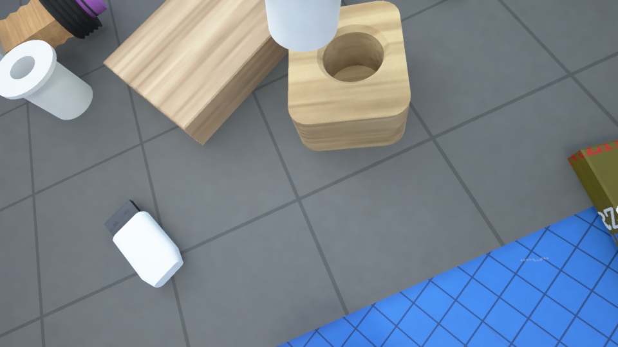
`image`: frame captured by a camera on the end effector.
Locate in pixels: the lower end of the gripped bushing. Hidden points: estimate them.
[303, 23]
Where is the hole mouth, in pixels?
[352, 52]
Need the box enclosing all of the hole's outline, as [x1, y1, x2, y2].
[322, 28, 384, 79]
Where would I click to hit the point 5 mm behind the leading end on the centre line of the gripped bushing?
[303, 11]
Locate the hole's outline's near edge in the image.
[357, 78]
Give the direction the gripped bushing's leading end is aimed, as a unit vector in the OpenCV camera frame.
[0.00, 0.35, 0.94]
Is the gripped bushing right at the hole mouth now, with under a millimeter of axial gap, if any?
no
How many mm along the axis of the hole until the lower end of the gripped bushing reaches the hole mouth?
19 mm
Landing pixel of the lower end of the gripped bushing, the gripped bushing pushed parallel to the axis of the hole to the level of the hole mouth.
[312, 61]
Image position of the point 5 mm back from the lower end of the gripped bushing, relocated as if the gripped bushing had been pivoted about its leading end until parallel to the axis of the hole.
[300, 11]
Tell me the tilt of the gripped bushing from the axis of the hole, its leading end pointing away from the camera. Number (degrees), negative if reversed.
1
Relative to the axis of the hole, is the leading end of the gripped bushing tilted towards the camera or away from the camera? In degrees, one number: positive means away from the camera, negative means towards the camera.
1
